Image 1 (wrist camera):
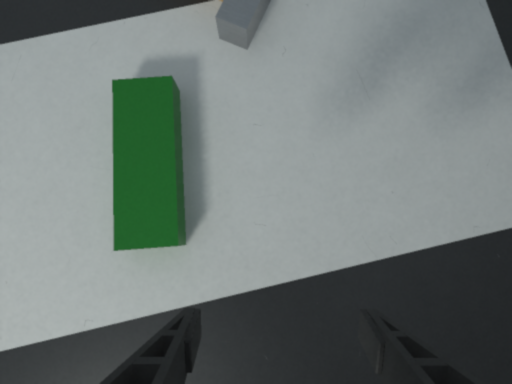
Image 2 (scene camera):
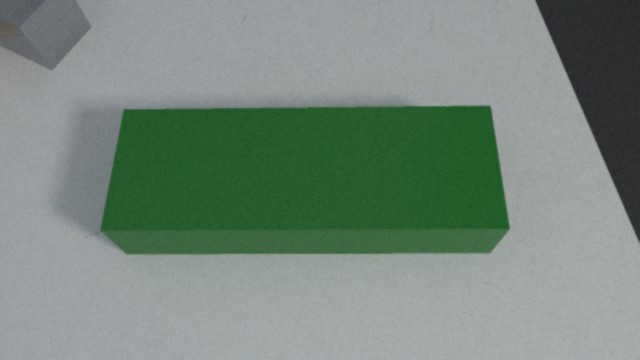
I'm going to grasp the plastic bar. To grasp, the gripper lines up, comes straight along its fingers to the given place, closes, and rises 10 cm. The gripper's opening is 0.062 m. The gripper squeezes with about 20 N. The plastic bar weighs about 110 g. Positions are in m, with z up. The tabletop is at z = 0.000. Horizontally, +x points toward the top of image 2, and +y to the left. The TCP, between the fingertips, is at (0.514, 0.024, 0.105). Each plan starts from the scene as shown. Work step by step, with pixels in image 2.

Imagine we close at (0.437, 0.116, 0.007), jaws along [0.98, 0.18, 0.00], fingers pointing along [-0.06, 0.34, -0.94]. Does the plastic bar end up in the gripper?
Open fingertips: (297, 103) and (328, 262)
Their height above the table: 0.007 m
Way in: clear.
The fingers overlap it by 0.019 m from their tips.
Width at the pads: 0.046 m
Once gripped, the pads press on it about 10° from head-on.
Weight: about 110 g
Center of mass: (306, 181)
The pads can hold that.
Answer: Yes

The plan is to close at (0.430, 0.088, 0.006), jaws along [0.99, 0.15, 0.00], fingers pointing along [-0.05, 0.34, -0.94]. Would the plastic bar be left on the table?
Open fingertips: (374, 118) and (412, 283)
Their height above the table: 0.006 m
Way in: clear.
The fingers overlap it by 0.020 m from their tips.
Width at the pads: 0.046 m
Once gripped, the pads press on it about 10° from head-on.
Weight: about 110 g
Center of mass: (306, 181)
The pads can hold that.
Answer: No
